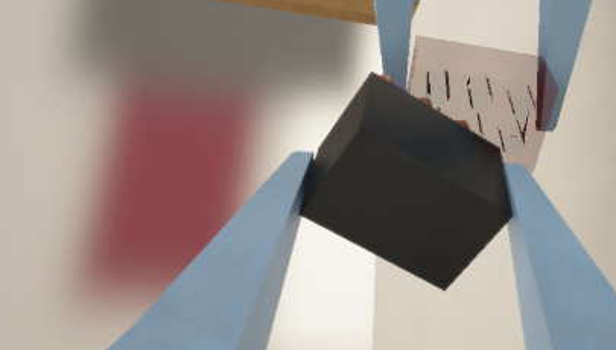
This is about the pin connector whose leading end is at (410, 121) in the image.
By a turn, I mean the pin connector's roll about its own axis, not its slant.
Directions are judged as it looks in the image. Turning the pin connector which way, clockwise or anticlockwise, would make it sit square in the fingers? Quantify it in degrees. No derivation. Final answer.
30° anticlockwise

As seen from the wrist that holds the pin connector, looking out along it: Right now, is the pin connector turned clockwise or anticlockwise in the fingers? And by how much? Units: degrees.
30° clockwise

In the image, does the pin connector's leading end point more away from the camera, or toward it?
away

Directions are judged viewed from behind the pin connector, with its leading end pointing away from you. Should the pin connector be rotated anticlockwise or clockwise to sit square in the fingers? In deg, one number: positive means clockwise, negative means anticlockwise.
-30
